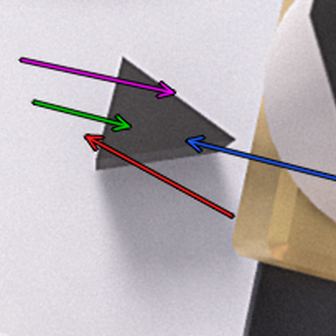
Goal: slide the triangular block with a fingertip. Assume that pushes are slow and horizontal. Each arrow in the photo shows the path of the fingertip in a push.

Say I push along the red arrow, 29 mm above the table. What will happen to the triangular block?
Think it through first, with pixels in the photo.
The push goes from [232, 216] to [87, 136].
In the photo, it goes mostly left.
The center of mass is at [147, 126]. Projected to the push's height, it's at [150, 120].
The push's line passes below the center of mass.
Pushing left, below the center of mass, turns it clockwise.
Answer: It slides, and turns clockwise by about 30° (seen from above).
